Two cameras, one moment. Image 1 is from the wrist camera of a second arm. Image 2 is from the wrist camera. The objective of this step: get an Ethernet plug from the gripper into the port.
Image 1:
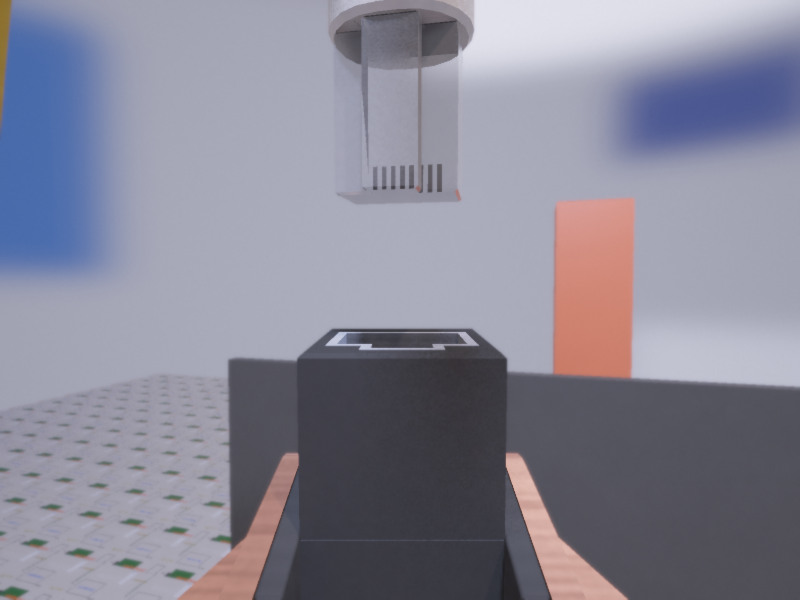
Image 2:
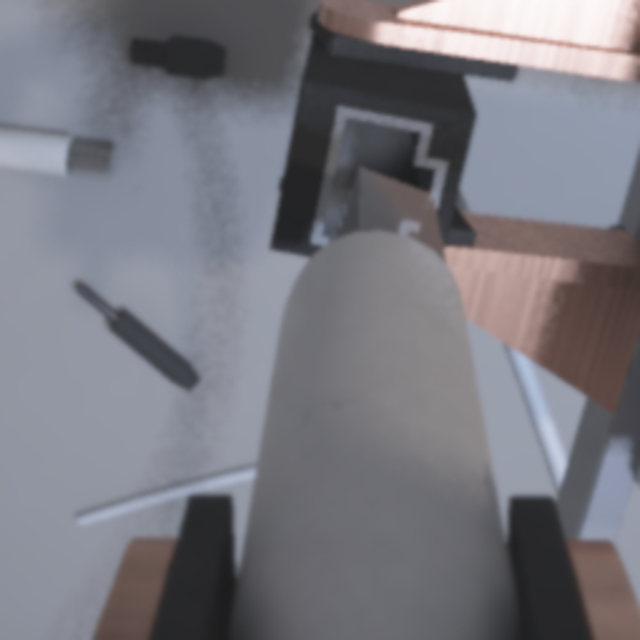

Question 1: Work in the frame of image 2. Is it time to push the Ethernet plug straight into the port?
No. Twist the Ethernet plug 11° anticlockwise, as seen from its tail end. Then push it straight in.
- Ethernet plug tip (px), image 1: [401, 198]
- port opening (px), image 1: [402, 338]
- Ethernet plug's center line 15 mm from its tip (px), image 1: [401, 43]
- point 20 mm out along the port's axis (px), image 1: [402, 138]
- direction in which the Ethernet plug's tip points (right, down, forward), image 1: [0.00, 1.00, 0.07]
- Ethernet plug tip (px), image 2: [370, 240]
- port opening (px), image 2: [370, 184]
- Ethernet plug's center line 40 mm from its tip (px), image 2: [371, 534]
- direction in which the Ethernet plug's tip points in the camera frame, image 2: [0.03, -0.30, 0.95]
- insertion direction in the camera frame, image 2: [0.03, -0.30, 0.95]
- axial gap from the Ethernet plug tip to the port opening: 0.014 m
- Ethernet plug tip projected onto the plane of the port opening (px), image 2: [370, 185]
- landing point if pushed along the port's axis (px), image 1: [401, 338]
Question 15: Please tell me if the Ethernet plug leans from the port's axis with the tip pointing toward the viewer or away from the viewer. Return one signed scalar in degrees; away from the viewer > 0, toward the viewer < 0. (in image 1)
0
